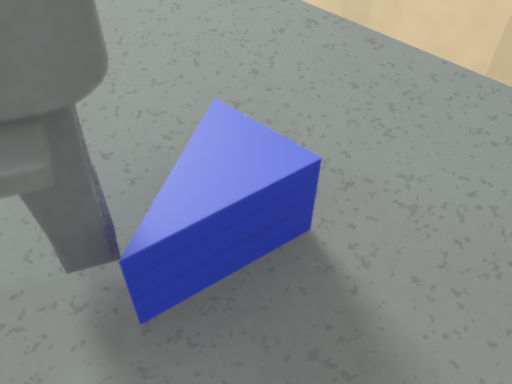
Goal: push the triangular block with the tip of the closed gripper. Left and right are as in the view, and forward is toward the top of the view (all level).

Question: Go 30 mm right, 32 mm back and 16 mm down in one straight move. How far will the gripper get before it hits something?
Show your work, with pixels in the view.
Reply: Path of the gripper's tip: [90, 248] to [167, 350]
Height above the table: 11 mm to -5 mm
After 15 mm, a finger hits the triangular block at [126, 249].
Answer: About 15 mm
